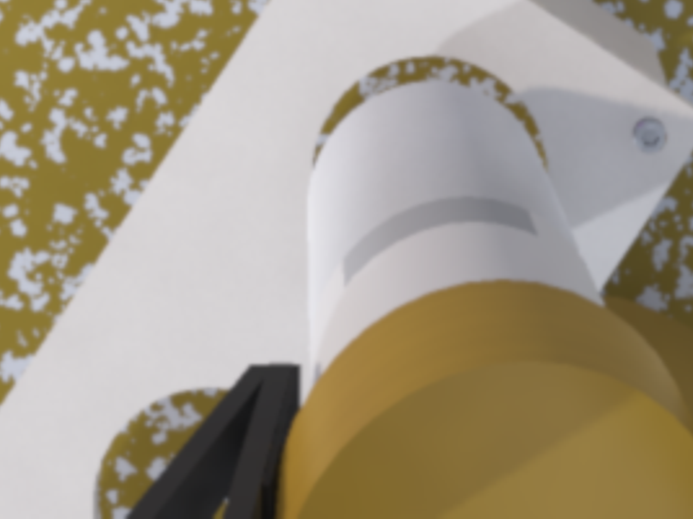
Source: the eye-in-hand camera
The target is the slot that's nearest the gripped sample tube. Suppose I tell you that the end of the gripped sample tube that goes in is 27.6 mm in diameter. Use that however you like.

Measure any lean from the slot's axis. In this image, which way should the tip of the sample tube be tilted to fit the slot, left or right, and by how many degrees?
Right, 7.6 degrees

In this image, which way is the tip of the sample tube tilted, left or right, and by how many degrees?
Left, 7.6 degrees

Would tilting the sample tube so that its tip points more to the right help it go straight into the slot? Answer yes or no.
yes
